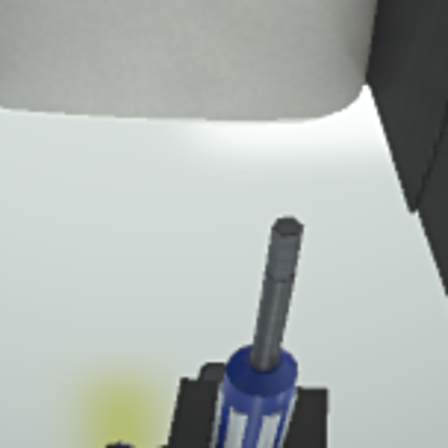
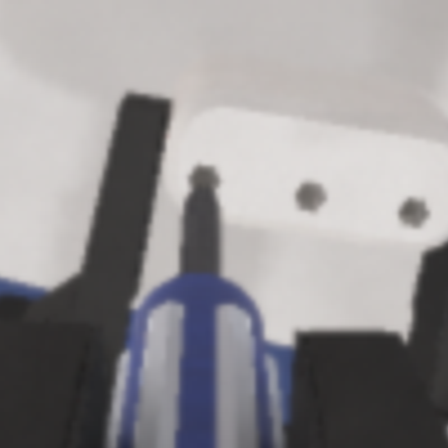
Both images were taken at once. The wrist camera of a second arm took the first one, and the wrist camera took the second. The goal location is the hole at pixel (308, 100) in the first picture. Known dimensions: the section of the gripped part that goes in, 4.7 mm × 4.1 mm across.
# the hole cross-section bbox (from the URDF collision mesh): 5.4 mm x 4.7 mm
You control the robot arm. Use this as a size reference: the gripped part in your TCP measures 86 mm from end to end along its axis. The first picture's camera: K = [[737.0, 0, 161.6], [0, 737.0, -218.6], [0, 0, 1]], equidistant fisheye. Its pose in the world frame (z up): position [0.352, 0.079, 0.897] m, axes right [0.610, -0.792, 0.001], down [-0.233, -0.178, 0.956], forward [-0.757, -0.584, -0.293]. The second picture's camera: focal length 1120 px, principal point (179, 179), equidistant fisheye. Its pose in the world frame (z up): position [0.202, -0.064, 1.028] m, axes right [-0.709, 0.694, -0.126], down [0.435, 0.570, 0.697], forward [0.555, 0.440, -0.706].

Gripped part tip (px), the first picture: (288, 225)
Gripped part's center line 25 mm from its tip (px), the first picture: (270, 327)
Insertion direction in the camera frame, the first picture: [0.02, -0.98, -0.18]
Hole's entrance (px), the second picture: (204, 180)
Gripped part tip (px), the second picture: (202, 202)
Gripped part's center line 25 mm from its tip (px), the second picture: (200, 280)
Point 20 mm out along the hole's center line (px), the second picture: (203, 226)
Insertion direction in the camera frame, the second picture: [0.03, -0.31, 0.95]
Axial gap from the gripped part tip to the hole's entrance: 27 mm
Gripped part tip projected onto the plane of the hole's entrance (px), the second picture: (203, 143)
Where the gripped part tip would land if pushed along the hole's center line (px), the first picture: (309, 75)
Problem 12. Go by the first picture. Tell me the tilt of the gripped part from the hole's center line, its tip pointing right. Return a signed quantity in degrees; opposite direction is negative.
0
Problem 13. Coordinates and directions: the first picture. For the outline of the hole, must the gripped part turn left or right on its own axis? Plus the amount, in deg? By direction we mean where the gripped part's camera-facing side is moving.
Can't tell exactly from this view: somewhere between 20° left and 12° right. A closer look or another angle would help.
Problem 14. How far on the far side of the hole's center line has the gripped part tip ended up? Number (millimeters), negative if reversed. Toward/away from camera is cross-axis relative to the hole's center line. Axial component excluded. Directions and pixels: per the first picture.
6
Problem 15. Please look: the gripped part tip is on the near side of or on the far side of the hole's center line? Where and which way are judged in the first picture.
Far side
